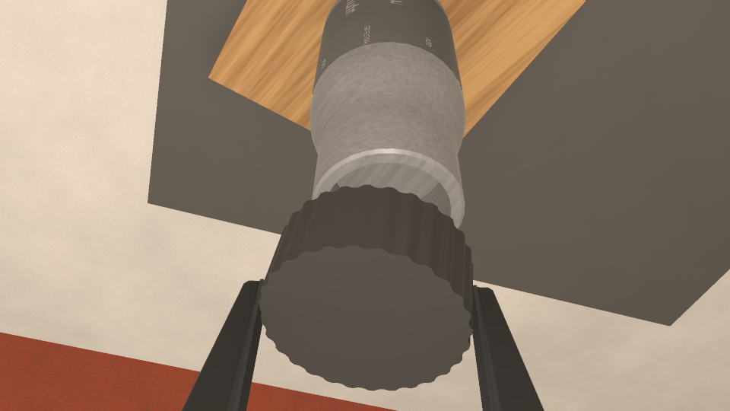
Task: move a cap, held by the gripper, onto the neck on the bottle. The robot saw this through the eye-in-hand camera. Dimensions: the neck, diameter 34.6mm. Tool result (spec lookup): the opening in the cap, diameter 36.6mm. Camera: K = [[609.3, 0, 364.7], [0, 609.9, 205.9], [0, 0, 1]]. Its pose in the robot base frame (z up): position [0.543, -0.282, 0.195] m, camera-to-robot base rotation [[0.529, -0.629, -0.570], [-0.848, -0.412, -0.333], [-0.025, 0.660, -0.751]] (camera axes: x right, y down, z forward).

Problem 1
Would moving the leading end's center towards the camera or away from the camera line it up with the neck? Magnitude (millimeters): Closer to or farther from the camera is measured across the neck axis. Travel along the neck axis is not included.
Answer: 3.7 mm towards

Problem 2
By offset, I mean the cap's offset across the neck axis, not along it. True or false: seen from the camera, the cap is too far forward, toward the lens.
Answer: False

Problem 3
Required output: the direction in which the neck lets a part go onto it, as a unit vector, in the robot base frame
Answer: [0.00, 0.00, -1.00]

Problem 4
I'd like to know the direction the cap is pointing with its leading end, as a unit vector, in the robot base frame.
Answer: [0.02, -0.12, -0.99]

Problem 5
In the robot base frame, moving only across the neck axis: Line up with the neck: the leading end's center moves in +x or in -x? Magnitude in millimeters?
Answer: 4.6 mm +x

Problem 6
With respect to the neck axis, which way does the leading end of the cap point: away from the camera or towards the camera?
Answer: away

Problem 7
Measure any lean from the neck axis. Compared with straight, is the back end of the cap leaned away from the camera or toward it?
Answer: Toward the camera

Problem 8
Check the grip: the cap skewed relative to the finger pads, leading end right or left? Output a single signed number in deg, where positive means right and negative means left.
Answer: 7

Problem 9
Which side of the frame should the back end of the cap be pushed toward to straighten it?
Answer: Right

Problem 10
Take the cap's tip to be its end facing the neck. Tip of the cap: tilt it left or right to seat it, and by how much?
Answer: Left by 7°

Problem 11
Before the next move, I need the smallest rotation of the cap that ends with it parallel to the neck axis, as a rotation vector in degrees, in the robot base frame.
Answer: [7, 1, 0]

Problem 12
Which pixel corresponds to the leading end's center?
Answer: (374, 262)

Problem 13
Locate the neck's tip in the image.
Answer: (387, 212)

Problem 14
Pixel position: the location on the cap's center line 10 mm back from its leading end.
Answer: (368, 297)

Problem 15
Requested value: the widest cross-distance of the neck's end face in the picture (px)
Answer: 147

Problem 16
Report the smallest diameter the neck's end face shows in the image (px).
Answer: 110

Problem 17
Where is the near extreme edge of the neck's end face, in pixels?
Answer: (388, 153)

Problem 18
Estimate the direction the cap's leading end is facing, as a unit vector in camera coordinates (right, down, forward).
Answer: [0.14, -0.62, 0.77]

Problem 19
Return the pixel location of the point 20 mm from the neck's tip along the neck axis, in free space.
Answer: (388, 279)

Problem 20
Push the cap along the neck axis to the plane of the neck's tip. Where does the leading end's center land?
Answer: (375, 224)

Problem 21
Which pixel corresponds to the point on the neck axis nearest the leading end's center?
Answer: (387, 250)
